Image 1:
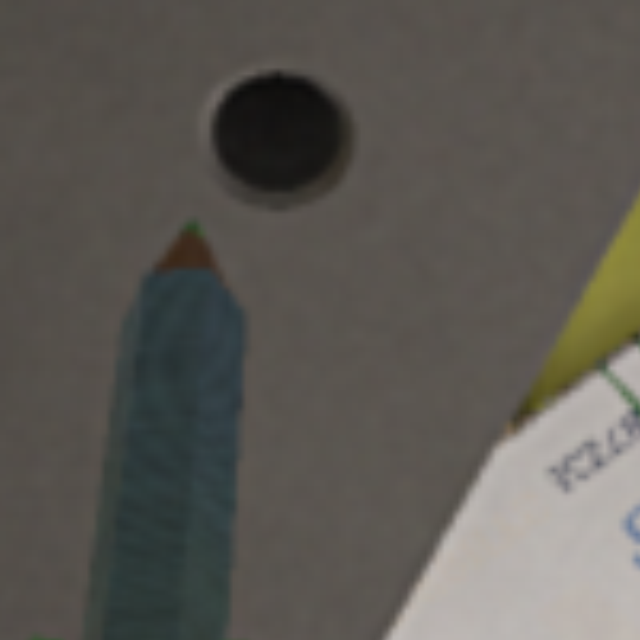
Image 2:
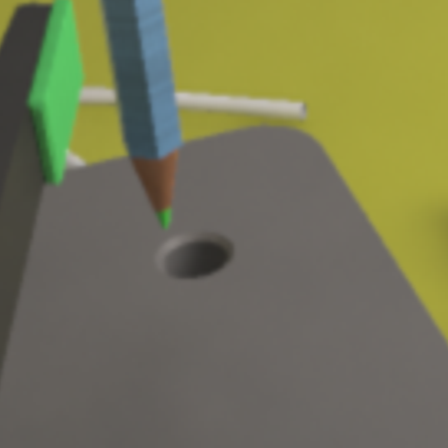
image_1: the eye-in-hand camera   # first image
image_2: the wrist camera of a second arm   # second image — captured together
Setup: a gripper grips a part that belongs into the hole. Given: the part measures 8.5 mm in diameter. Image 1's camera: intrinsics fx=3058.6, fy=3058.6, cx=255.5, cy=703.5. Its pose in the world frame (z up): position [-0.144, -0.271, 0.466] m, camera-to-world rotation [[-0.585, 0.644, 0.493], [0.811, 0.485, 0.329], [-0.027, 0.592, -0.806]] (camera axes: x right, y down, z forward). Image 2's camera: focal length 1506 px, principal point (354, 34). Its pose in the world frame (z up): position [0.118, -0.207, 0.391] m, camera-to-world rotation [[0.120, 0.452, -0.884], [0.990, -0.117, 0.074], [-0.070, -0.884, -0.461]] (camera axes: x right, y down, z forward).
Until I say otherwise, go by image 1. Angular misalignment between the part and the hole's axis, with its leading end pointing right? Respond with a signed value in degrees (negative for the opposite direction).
0
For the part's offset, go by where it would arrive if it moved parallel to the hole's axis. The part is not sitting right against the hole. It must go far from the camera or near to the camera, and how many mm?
Near to the camera, by 3 mm.
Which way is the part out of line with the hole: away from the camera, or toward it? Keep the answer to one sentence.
It is out of line away from the camera.
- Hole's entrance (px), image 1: (276, 138)
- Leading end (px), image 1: (192, 225)
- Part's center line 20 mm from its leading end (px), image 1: (179, 368)
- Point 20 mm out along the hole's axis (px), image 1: (270, 271)
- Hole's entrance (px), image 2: (194, 254)
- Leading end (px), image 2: (165, 226)
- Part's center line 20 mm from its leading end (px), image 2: (145, 100)
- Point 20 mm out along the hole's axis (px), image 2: (177, 134)
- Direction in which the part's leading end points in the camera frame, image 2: [0.07, 0.88, 0.46]
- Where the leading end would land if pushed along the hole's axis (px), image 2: (173, 279)
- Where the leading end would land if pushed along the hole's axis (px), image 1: (198, 168)
